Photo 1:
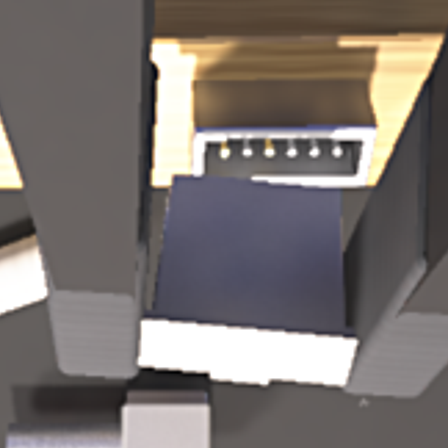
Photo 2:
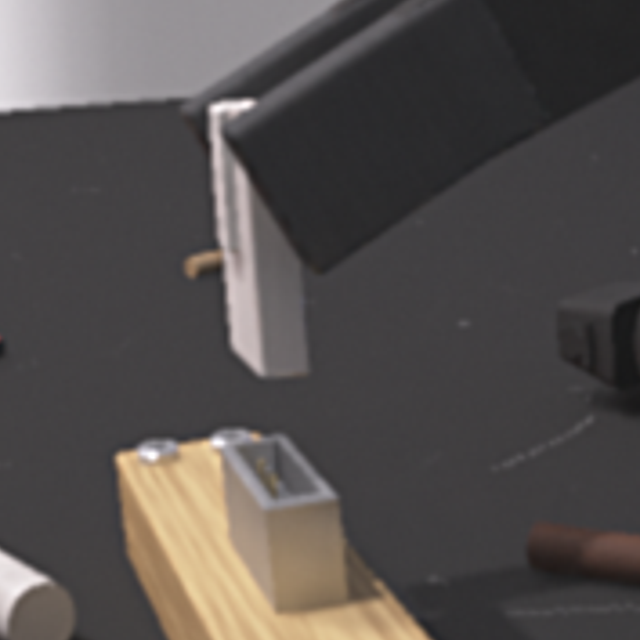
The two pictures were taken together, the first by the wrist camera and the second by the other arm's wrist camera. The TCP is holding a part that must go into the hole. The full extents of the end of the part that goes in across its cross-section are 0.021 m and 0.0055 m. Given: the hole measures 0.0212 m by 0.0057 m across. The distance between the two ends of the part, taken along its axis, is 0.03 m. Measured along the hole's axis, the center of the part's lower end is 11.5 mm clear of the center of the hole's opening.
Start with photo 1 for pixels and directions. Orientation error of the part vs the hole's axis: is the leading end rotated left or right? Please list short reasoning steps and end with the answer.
Leading end at (253, 198)
20 mm back along its center line: (247, 295)
If it were straight, that would be at (263, 297)
The difference has a component of 15.6 px left
At about 8.97 px/mm, that's 15.6 / 8.97 = 1.7 mm
Its tail end leans asin(1.7 / 20) = 5° that way, so its leading end points right
So: Right
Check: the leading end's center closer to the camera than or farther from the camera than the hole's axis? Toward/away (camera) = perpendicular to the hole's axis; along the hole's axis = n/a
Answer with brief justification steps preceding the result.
Photo 1: leading end at (253, 198), hole at (281, 158)
Photo 2: leading end at (269, 361), hole at (275, 468)
Let g be the gap along the axis, d the offset away from photo 1's camera, and s the offset to the right in photo 1
s ≈ -4.2 mm
In photo 1 it looks 3.8 mm out along the axis: 0.51 g + 0.86 d + 0.02 s = 3.8
In photo 2 it looks 12.5 mm out along the axis: 0.95 g - 0.14 d - 0.29 s = 12.5
Solving: g = 11.5 mm, d = -2.3 mm
So: Closer
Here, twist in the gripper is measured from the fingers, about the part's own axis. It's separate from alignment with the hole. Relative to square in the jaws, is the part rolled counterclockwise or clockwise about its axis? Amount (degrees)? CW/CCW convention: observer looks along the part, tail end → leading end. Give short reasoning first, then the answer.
Across its leading end, its midline runs from (169, 191) to (337, 205)
Square in the fingers, that would run from (169, 191) to (337, 205)
So it's rolled about 0°
So: 0°
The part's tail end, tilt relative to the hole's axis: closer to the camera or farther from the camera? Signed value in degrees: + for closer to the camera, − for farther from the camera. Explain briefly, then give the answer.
Leading end at (253, 198)
20 mm back along its center line: (247, 295)
If it were straight, that would be at (263, 297)
The difference has a component of 3.8 px closer to the camera
At about 7.16 px/mm, that's 3.8 / 7.16 = 0.5 mm
Its tail end leans asin(0.5 / 20) = 1° that way, so its leading end points farther from the camera
So: 1
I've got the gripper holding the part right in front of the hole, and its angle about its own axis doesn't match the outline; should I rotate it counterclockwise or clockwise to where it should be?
Rotate it 3° counterclockwise.
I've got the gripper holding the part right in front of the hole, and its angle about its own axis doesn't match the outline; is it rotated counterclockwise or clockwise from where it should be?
It's rotated 3° clockwise from where it should be.
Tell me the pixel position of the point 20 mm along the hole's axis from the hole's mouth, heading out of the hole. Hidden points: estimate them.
(294, 247)
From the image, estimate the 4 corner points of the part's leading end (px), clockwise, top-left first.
(171, 170), (341, 185), (332, 224), (168, 210)
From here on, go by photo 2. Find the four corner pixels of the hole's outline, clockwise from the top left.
(231, 445), (277, 438), (322, 492), (273, 500)
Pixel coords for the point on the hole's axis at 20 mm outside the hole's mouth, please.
(261, 300)
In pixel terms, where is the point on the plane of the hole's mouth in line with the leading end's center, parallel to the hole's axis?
(277, 454)
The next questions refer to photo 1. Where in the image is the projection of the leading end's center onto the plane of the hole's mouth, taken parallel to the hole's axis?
(247, 149)
